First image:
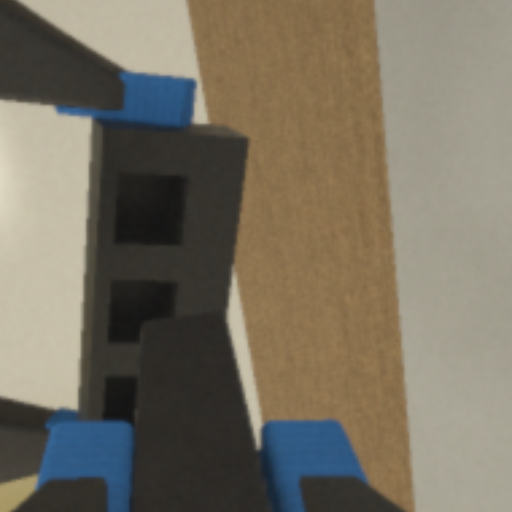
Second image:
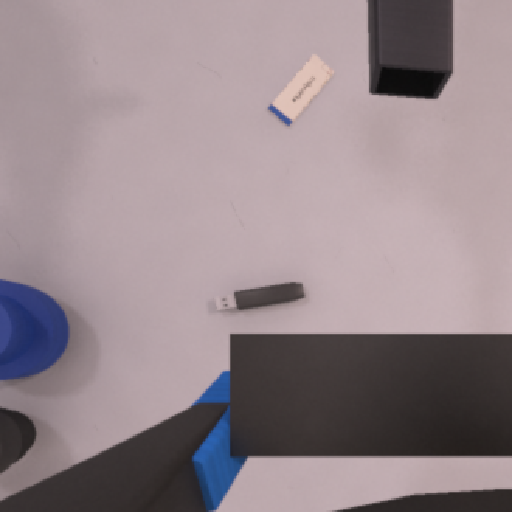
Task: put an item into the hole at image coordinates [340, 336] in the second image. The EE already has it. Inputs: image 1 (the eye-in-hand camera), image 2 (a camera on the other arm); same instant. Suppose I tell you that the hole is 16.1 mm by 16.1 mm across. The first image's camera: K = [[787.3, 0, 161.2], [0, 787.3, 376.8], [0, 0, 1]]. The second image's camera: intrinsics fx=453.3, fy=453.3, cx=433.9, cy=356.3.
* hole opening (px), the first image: [150, 210]
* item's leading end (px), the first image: [188, 355]
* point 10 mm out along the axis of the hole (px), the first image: [158, 220]
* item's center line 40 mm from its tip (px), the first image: [198, 471]
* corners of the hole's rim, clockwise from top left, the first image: [118, 172], [188, 176], [181, 246], [113, 243]
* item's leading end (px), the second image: [409, 83]
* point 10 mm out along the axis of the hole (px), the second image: [340, 288]
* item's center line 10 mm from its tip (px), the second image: [408, 28]
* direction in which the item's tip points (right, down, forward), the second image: [0.00, 0.98, 0.18]
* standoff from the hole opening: 52 mm
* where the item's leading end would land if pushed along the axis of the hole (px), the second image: [409, 336]
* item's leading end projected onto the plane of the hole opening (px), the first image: [140, 270]
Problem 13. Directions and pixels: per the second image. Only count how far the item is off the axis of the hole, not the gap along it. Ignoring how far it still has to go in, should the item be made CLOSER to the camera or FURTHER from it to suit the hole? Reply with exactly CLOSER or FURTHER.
FURTHER
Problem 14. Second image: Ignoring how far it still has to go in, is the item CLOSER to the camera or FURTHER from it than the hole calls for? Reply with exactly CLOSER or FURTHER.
CLOSER
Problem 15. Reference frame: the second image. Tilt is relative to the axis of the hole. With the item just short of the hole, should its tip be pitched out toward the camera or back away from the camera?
Out toward the camera
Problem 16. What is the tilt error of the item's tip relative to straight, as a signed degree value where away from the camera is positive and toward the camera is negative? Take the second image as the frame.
+10.6°
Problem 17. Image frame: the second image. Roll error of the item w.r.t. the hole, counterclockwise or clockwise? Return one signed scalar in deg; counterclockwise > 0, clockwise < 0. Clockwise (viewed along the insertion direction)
+12.7
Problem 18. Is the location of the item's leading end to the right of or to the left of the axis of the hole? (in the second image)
right
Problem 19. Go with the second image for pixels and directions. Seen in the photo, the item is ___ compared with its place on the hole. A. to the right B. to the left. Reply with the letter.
A
